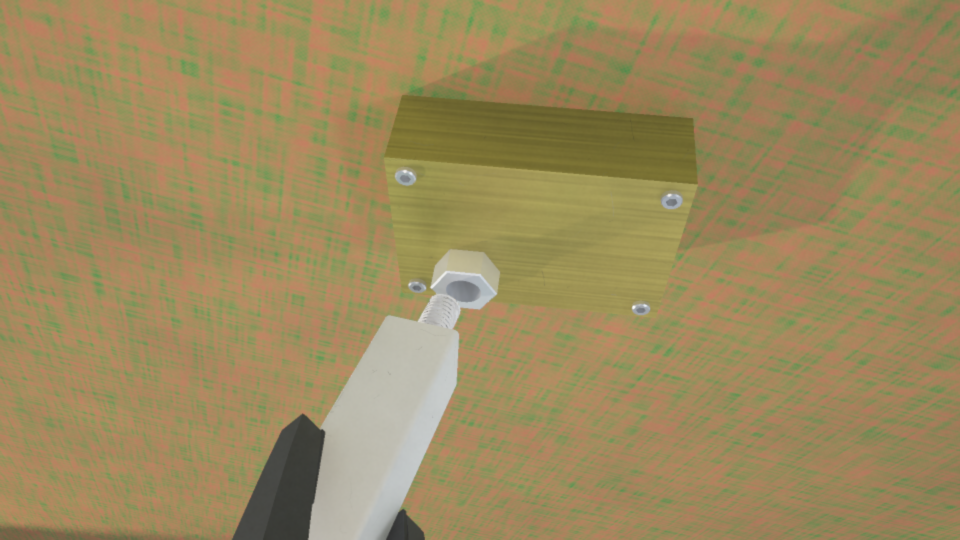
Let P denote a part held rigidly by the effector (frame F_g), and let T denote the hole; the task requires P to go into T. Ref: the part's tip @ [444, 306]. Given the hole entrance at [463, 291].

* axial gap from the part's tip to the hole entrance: 4.4 mm

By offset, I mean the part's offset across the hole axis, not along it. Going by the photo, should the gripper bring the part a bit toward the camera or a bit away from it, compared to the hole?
A bit toward the camera, 3.1 mm.
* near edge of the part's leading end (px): [447, 294]
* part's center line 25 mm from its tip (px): [416, 360]
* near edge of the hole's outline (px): [465, 281]
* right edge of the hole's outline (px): [481, 294]
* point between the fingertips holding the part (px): [355, 478]
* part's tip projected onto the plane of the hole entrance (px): [447, 294]

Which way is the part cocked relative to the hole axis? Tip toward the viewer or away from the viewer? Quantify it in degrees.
16° away

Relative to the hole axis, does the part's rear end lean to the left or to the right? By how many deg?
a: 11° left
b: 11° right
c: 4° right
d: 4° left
a

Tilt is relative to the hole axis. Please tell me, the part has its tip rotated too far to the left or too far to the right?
Too far to the right.
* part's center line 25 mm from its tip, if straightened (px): [431, 380]
